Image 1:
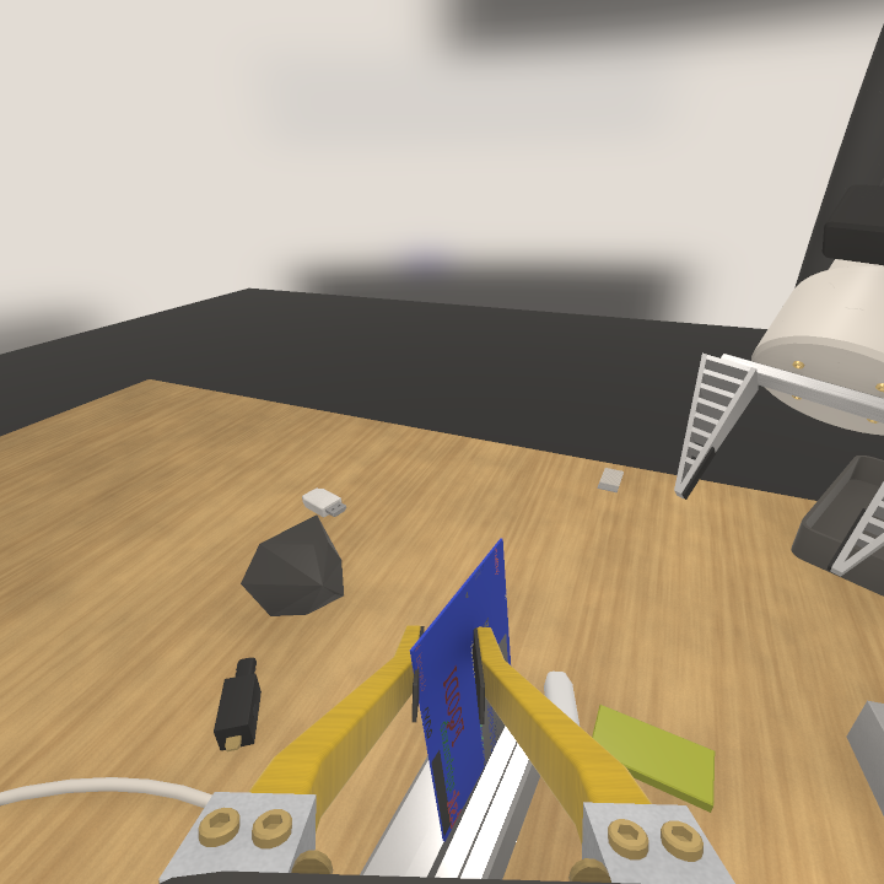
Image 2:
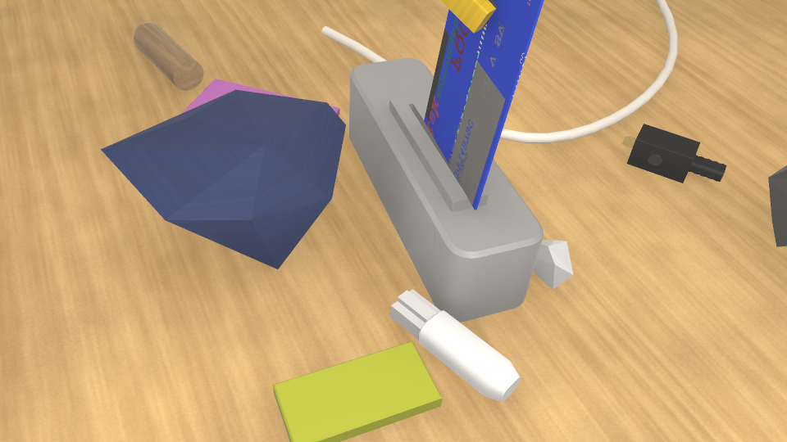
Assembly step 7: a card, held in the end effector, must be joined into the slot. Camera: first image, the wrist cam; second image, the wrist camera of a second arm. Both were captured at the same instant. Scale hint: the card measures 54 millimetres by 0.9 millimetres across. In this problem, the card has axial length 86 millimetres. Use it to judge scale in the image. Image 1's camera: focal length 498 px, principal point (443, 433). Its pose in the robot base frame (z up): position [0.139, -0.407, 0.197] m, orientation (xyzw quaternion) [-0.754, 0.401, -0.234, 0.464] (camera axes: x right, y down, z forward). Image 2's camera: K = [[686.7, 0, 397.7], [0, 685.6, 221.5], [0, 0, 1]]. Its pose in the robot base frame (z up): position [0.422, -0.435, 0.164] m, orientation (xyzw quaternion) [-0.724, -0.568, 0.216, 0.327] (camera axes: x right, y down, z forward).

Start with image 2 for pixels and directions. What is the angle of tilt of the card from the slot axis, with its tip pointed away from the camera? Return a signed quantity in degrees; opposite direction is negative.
-2
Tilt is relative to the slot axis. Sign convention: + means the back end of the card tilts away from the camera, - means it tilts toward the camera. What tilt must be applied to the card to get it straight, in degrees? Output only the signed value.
-2
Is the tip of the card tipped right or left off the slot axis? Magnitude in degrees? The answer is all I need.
6° left
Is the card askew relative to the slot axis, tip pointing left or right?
left
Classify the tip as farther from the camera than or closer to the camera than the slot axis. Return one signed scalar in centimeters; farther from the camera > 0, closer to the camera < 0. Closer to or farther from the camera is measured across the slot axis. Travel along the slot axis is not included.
-1.2
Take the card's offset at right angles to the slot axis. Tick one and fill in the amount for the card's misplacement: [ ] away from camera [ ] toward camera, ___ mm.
Toward camera, 12 mm
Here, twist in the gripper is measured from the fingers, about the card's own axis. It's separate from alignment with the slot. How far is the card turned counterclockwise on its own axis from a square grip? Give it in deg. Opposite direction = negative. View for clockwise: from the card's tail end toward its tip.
-31
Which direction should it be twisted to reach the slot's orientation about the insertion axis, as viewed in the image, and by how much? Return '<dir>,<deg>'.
counterclockwise,2
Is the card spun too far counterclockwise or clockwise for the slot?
Clockwise
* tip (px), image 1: (482, 768)
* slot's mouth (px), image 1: (465, 803)
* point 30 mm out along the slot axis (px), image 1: (465, 753)
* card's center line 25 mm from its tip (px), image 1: (477, 723)
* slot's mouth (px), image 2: (435, 142)
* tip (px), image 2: (448, 162)
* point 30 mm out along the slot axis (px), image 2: (443, 76)
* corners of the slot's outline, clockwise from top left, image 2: (408, 104), (413, 103), (467, 186), (461, 187)
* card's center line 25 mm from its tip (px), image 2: (463, 107)
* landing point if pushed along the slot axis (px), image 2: (448, 163)
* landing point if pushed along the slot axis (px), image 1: (482, 769)
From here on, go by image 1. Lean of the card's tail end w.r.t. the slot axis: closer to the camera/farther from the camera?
farther
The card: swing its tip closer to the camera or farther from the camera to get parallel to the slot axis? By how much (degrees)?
3° farther
